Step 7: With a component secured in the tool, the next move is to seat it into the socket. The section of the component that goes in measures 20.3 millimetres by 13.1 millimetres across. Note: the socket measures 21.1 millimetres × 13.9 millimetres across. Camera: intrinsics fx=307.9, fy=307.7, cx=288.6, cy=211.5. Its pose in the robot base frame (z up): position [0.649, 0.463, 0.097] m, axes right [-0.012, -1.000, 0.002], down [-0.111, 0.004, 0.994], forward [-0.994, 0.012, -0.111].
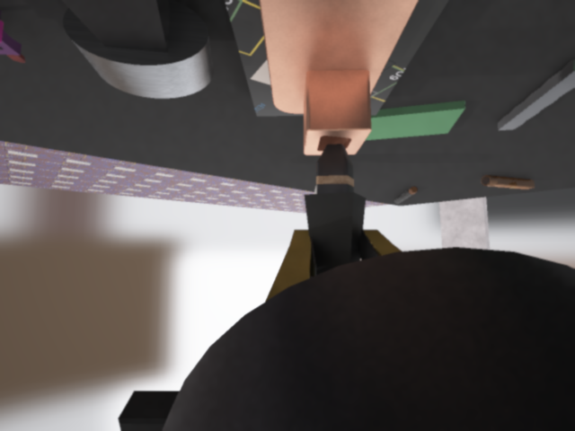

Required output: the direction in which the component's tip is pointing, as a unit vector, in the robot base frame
[0.06, 0.00, -1.00]
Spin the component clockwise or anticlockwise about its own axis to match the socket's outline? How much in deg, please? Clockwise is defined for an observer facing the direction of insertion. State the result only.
24° clockwise
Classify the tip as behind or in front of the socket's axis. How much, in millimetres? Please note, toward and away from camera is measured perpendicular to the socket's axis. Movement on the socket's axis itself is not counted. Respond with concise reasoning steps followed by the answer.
Tip at (336, 146), socket at (334, 143)
Gap along the axis ≈ 0.5 mm
Pushed straight in, it lands at (336, 145)
Its miss has a component of 1.5 px away from the viewer
Scale that way ≈ 0.72 px/mm
Offset = 1.5 / 0.72 = 2.1 mm
So: 2.1 mm behind
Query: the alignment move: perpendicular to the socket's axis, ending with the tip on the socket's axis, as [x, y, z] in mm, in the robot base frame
[1.9, 1.3, 0.0]
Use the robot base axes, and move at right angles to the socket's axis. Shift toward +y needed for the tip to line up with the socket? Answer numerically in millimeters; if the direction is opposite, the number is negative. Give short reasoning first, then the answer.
Move to the right ≈ -1.0 mm, along [0.14, -0.99, 0.00]
Move away from the viewer ≈ -2.1 mm, along [-0.99, -0.14, 0.00]
y: -1.0 × -0.99 + -2.1 × -0.14 = 1.3 mm
So: 1.3
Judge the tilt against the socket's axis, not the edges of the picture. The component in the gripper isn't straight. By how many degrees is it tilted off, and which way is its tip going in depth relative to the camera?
3°, tip toward the camera
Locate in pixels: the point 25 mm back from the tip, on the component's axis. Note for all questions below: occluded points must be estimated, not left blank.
(336, 201)
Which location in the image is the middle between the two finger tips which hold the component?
(335, 243)
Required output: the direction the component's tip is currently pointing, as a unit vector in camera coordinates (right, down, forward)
[0.00, -1.00, 0.05]
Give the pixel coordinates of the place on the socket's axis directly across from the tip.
(334, 145)
